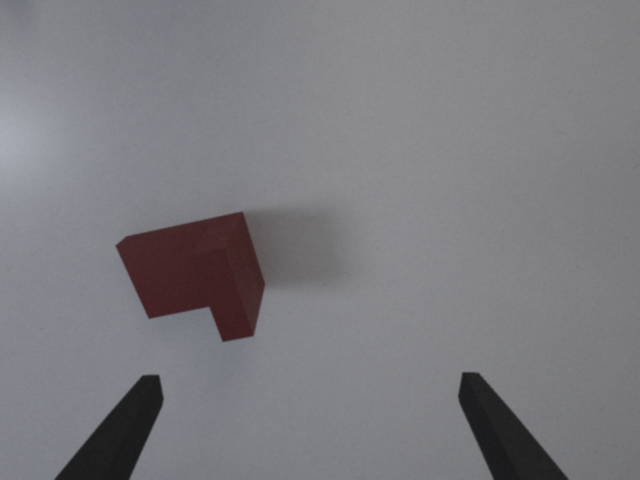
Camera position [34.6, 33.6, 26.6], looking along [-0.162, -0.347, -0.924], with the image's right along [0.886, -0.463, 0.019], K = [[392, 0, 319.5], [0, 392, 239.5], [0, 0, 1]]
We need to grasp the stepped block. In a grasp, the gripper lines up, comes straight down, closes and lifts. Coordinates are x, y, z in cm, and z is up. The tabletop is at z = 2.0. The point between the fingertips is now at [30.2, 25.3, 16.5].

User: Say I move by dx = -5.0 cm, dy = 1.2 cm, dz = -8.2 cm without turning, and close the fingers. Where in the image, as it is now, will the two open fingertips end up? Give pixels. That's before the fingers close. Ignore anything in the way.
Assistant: [125, 294] and [310, 293]

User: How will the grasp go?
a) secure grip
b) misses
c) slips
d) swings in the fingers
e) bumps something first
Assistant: b
